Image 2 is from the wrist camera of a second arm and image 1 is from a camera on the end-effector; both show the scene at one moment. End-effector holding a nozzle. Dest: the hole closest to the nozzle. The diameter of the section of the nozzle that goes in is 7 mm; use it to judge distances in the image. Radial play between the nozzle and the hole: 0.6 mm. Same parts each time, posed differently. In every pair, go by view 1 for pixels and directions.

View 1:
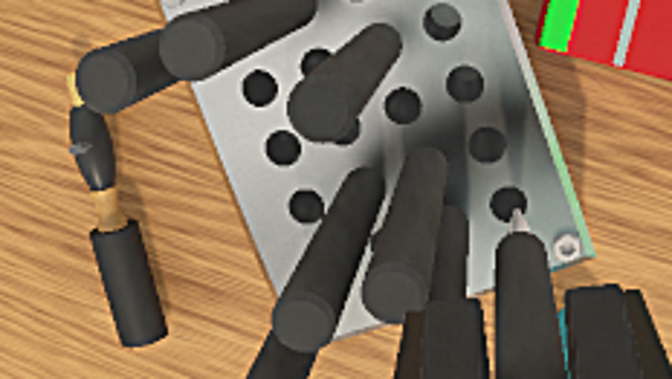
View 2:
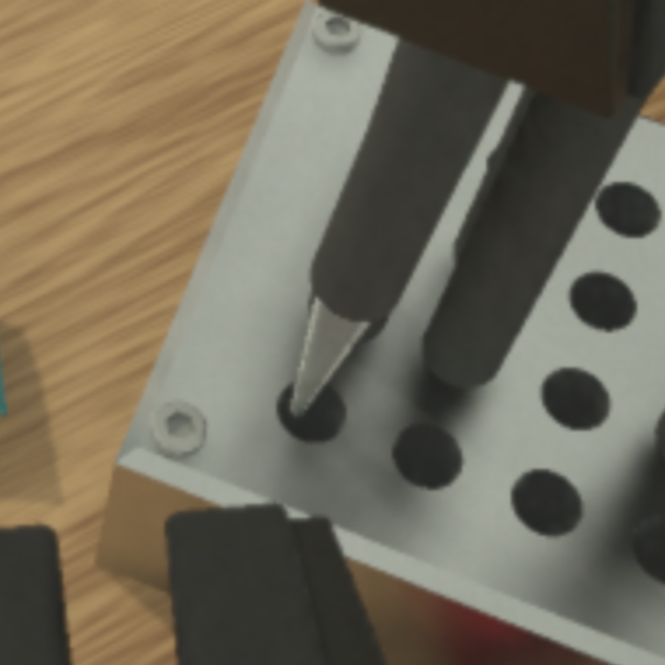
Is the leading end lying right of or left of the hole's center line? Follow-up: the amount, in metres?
Right, 0.0016 m
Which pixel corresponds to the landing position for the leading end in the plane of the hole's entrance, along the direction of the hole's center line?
(516, 209)

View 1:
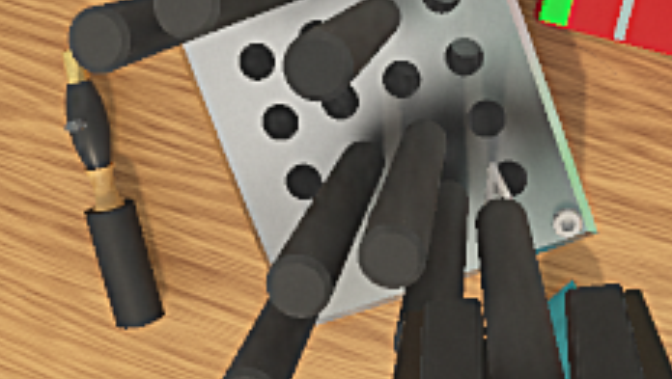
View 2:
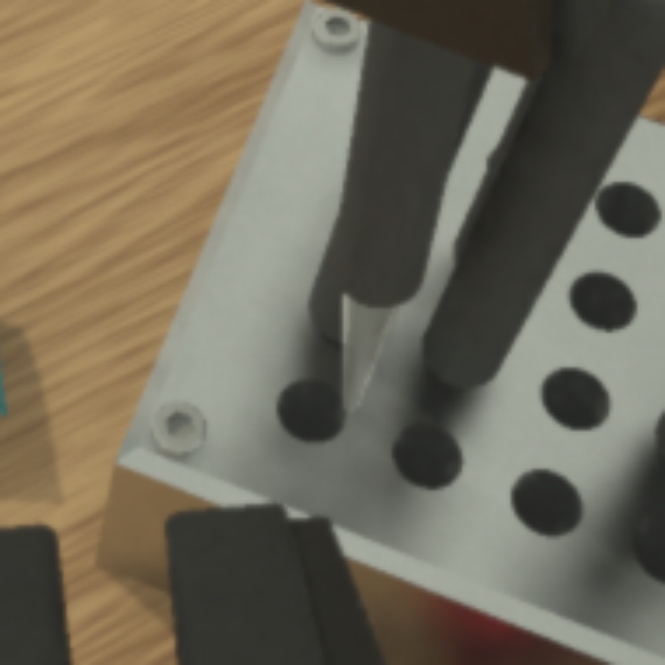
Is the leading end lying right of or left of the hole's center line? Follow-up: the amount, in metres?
Left, 0.0034 m
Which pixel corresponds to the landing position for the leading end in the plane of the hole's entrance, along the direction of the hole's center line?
(492, 165)

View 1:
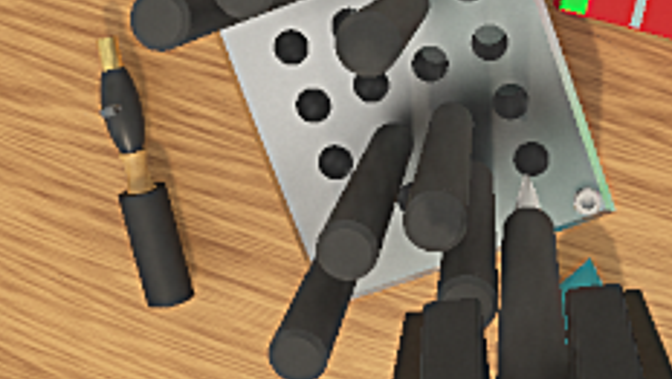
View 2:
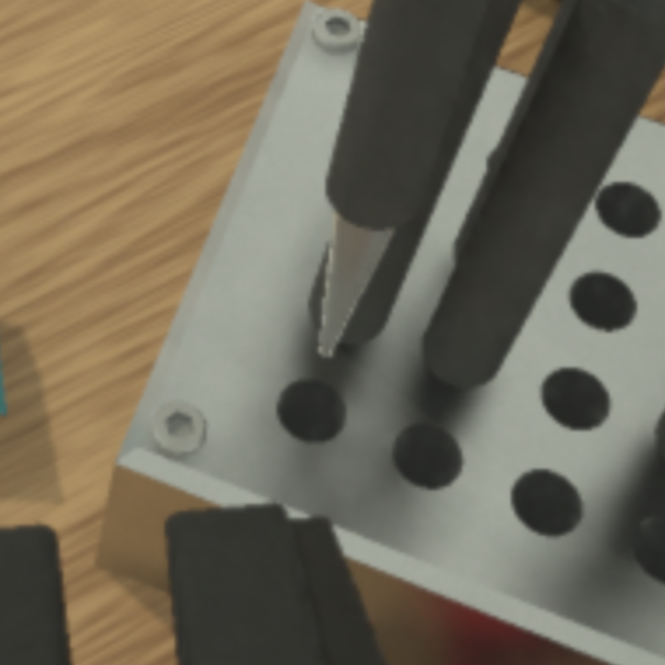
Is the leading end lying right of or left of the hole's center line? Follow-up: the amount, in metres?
Left, 0.0015 m
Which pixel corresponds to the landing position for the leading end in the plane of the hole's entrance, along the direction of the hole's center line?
(524, 165)

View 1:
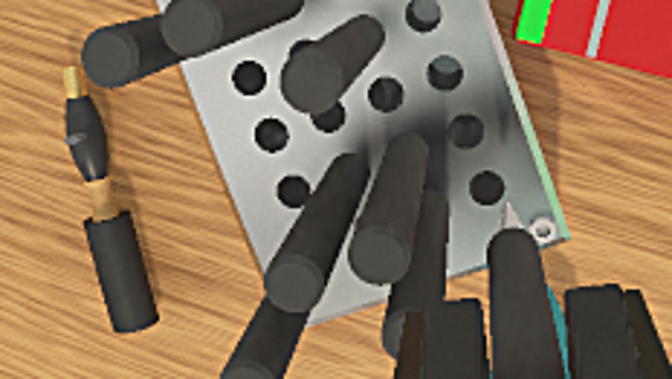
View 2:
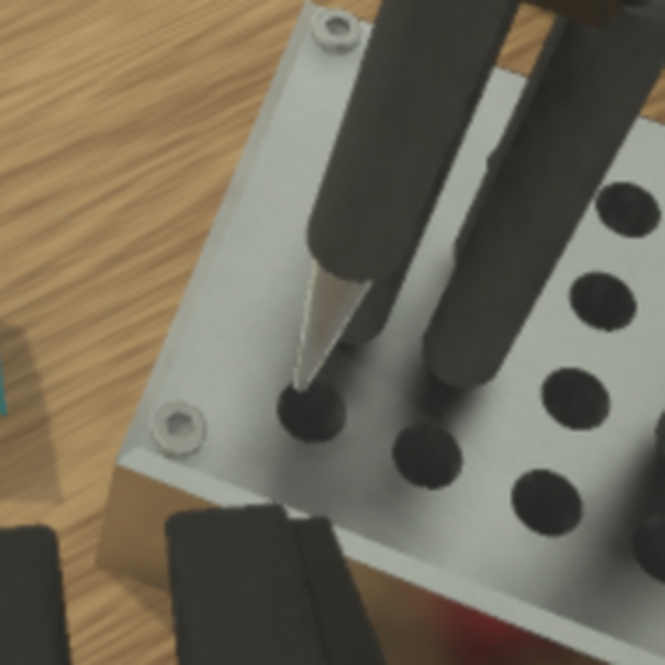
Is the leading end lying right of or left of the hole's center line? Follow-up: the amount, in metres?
Right, 0.0040 m
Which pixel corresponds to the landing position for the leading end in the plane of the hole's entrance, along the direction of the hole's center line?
(504, 192)
